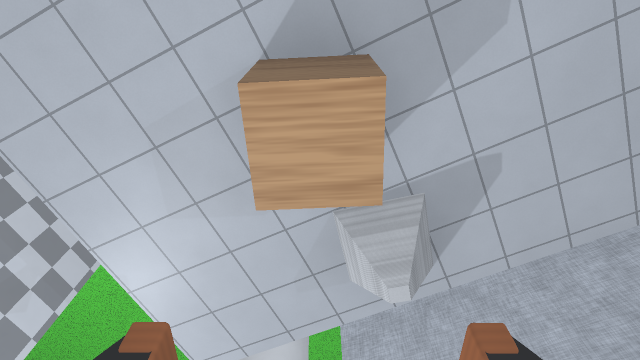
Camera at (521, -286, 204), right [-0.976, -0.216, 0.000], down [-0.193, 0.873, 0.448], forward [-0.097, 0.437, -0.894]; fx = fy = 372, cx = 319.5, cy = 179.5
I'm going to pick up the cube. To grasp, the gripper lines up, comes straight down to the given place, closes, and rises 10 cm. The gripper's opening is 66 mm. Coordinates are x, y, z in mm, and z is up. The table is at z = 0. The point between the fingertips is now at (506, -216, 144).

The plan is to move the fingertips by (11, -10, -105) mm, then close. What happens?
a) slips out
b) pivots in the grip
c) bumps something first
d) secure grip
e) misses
c

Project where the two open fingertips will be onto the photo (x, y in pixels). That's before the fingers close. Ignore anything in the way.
(229, 134) and (371, 135)

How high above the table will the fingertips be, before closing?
39 mm
